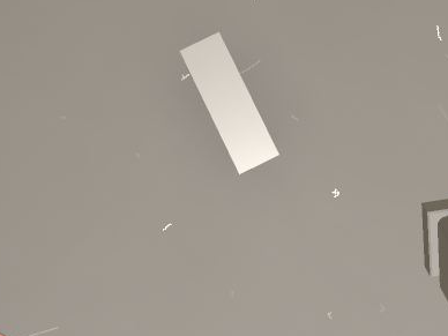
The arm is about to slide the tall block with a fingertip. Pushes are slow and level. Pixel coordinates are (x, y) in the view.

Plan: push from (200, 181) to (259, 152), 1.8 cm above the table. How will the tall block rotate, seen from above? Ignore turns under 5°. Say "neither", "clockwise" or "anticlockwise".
anticlockwise
